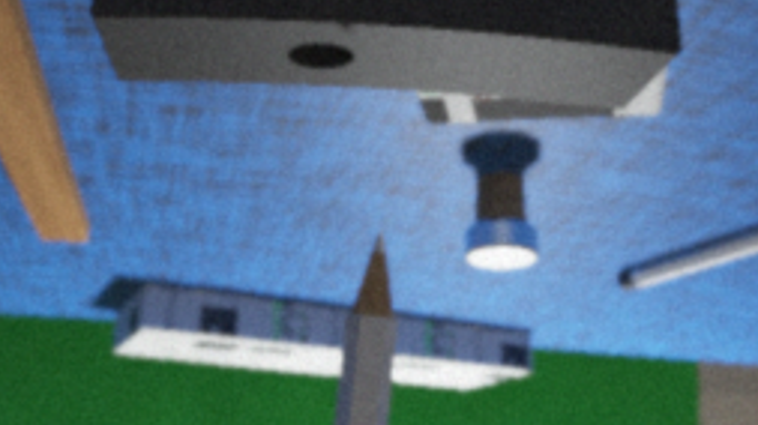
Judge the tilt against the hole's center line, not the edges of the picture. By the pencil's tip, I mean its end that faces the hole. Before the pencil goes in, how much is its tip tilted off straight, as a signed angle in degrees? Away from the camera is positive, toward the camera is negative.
-3°
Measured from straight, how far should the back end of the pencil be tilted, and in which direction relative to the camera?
3°, toward the camera
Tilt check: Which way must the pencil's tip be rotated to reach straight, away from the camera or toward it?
The tip must be rotated 3° away from the camera.
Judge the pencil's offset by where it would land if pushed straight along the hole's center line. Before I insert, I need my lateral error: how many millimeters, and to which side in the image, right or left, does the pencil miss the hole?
8 mm, right
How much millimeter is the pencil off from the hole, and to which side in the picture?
8 mm to the right
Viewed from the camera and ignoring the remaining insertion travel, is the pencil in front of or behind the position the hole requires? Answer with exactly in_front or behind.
behind
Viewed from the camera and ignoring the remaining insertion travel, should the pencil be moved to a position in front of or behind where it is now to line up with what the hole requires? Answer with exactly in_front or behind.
in_front
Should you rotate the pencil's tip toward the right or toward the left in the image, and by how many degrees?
Toward the left, 4°
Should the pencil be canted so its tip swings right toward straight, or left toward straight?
Left
